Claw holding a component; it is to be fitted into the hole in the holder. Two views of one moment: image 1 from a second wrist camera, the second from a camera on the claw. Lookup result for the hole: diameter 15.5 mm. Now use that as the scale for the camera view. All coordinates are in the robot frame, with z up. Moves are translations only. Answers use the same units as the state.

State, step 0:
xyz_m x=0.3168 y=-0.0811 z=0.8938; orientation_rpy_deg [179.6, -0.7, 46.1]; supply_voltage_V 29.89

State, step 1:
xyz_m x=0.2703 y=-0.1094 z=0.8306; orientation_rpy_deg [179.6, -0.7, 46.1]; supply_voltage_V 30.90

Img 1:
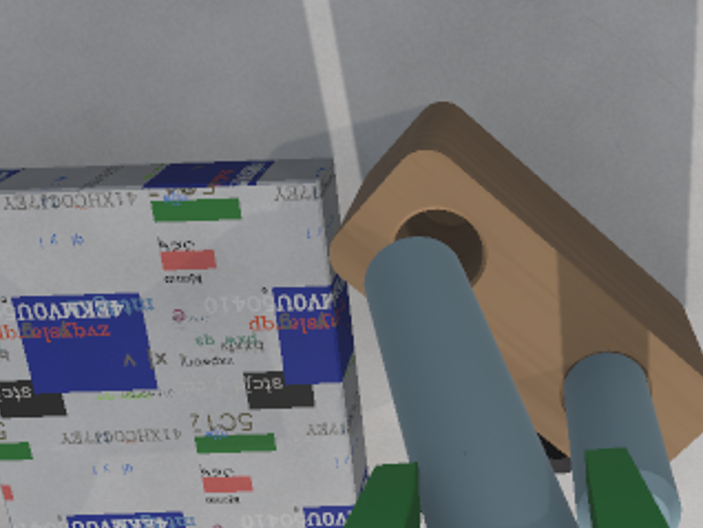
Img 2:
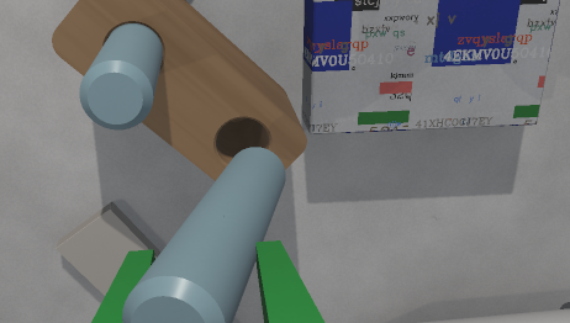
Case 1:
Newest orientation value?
[179.6, -0.7, 46.1]
